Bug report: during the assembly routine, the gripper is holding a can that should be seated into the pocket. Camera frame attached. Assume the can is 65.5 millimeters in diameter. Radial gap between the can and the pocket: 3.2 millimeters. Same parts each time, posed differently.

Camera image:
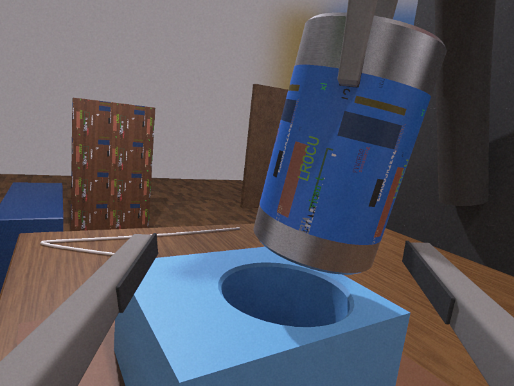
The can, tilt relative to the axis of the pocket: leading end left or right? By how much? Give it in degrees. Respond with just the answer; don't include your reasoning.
Left, 8°
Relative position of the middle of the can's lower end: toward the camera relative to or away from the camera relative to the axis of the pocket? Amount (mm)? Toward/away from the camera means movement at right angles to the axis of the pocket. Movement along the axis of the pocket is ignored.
Toward, 0.6 mm
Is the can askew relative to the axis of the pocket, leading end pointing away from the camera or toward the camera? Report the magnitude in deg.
Away, 2°
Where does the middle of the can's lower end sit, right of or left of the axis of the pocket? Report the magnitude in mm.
Right, 10.7 mm
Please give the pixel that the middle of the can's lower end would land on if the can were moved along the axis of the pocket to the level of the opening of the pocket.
x=304, y=292
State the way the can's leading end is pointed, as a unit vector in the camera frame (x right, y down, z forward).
[-0.24, 0.94, 0.24]

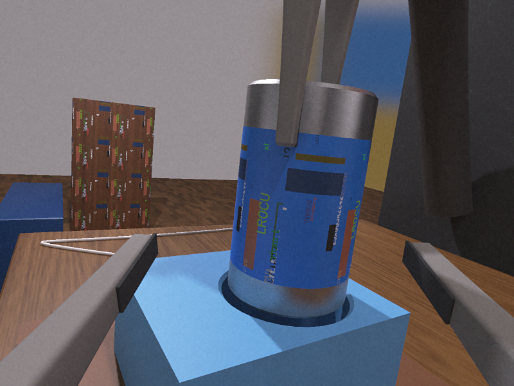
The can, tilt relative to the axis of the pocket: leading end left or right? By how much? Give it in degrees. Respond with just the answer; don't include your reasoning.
0°
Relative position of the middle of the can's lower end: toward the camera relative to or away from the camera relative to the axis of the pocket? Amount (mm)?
0.0 mm
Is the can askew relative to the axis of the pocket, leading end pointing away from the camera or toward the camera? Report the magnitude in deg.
0°
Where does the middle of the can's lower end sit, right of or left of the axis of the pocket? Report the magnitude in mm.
0.0 mm
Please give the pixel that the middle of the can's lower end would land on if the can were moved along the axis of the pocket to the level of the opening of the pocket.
x=285, y=288
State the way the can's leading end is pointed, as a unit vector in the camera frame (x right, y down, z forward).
[-0.11, 0.98, 0.18]

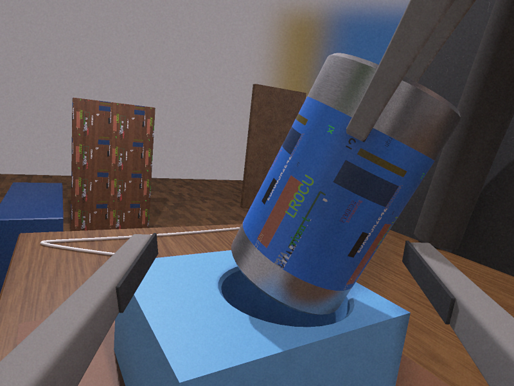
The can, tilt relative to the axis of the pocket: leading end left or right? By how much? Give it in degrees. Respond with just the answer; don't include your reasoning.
Left, 20°
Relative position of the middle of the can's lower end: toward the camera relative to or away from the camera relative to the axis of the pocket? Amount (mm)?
Toward, 5.5 mm
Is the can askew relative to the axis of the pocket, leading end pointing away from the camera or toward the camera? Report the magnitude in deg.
Away, 4°
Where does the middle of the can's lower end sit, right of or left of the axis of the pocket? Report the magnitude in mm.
Left, 1.6 mm
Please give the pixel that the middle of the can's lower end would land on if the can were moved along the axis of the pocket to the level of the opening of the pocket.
x=281, y=292
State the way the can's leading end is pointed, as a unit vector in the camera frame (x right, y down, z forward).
[-0.44, 0.86, 0.27]

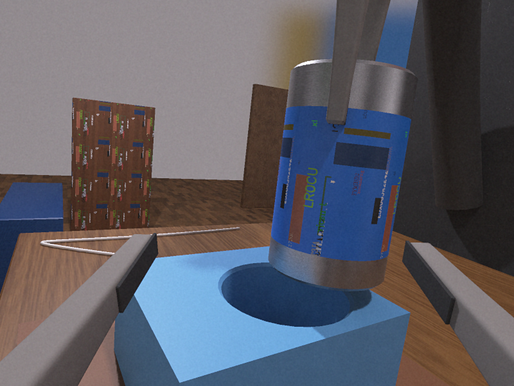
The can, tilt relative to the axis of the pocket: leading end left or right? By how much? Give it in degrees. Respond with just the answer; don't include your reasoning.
0°
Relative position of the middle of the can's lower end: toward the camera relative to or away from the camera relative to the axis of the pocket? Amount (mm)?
Away, 10.2 mm
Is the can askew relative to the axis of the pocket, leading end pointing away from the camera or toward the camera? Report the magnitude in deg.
Toward, 3°
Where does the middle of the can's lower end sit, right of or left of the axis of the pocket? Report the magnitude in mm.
Right, 19.9 mm
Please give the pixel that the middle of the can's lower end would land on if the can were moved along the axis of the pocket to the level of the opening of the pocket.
x=321, y=287
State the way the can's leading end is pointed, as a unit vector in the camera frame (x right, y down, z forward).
[-0.11, 0.98, 0.14]

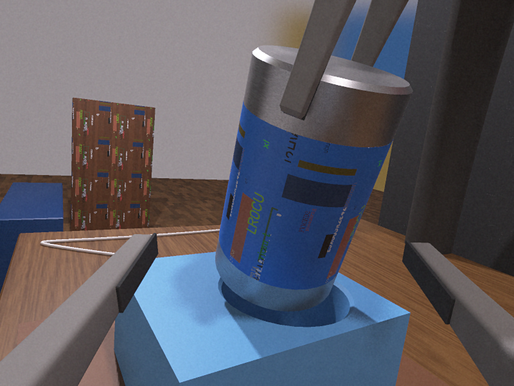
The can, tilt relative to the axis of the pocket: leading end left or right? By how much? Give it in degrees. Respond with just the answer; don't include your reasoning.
Left, 8°
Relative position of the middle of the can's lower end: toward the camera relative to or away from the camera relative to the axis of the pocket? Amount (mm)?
Toward, 2.5 mm
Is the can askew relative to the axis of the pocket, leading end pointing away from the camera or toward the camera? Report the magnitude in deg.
Away, 18°
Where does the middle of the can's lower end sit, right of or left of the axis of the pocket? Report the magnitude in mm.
Left, 8.0 mm
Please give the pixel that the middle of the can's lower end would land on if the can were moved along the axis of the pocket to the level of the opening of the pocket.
x=270, y=288
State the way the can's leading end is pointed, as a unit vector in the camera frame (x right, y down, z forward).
[-0.20, 0.85, 0.48]

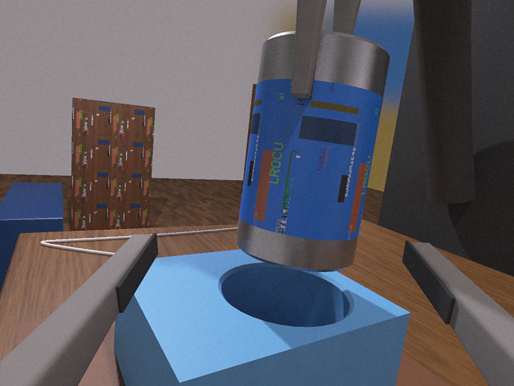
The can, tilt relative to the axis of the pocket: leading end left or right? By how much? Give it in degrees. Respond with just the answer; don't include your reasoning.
Left, 1°
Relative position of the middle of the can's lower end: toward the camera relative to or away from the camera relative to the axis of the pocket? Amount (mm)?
Away, 3.0 mm
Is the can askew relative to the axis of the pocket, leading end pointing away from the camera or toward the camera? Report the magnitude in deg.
Toward, 4°
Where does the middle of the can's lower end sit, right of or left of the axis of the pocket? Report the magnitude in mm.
Right, 1.7 mm
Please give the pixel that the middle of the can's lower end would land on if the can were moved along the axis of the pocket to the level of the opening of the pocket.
x=288, y=287
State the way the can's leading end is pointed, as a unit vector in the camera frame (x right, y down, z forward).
[-0.14, 0.98, 0.12]

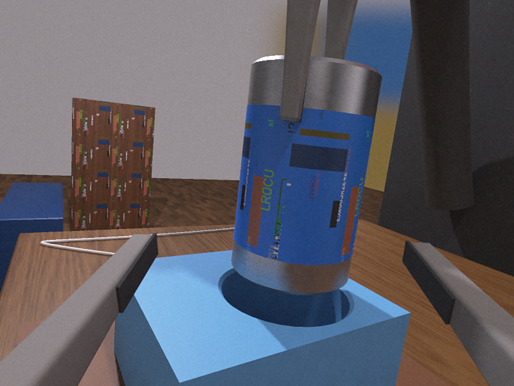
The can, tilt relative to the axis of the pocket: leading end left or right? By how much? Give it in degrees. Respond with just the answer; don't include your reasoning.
0°
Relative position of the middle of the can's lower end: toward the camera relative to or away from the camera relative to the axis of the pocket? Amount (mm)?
Away, 2.8 mm
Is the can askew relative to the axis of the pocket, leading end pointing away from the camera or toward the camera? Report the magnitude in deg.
0°
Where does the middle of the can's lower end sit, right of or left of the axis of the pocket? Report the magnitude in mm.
Right, 0.4 mm
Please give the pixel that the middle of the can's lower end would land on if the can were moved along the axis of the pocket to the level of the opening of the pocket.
x=286, y=286
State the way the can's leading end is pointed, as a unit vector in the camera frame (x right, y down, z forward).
[-0.11, 0.98, 0.18]

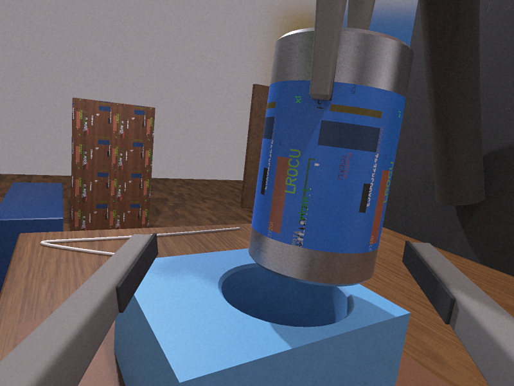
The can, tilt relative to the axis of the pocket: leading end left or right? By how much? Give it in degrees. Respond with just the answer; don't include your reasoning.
Left, 1°
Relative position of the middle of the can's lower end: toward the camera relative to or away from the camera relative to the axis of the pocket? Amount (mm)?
Toward, 6.5 mm
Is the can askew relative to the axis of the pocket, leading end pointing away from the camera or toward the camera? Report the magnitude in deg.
Toward, 2°
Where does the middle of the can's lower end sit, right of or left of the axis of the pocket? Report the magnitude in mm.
Right, 10.6 mm
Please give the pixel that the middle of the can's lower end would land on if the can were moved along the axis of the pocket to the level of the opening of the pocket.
x=303, y=297
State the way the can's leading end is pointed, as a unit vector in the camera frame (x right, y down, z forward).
[-0.13, 0.98, 0.14]
